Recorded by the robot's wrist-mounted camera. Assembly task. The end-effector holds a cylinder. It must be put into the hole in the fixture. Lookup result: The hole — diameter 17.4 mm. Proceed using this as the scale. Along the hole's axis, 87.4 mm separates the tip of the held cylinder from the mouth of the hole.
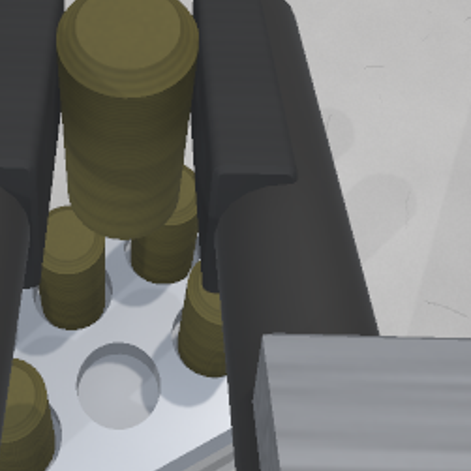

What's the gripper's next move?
It's lined up and straight, so push it straight in.
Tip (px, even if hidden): [123, 194]
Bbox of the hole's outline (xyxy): [76, 342, 160, 429]
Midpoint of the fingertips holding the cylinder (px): [127, 28]
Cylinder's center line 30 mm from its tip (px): [127, 63]
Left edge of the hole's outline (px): [76, 383]
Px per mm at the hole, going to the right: 4.9
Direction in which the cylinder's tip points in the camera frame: [-0.02, 0.60, 0.80]
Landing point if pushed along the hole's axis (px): [118, 389]
